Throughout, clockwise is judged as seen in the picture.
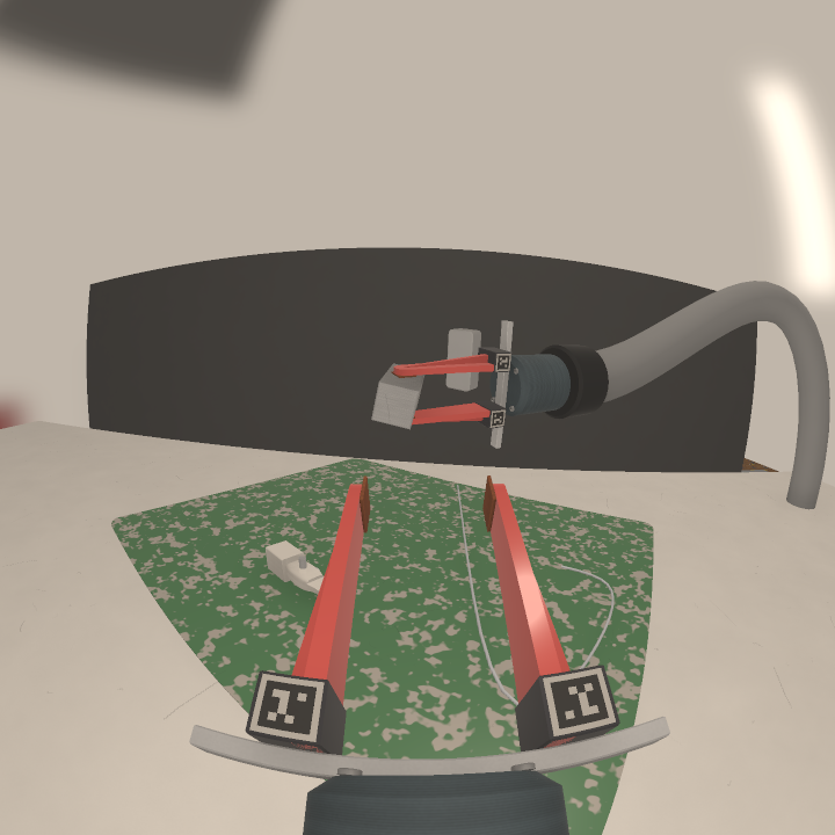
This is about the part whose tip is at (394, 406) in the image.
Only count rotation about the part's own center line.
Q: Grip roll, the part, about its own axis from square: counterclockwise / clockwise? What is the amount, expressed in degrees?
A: 11 degrees clockwise
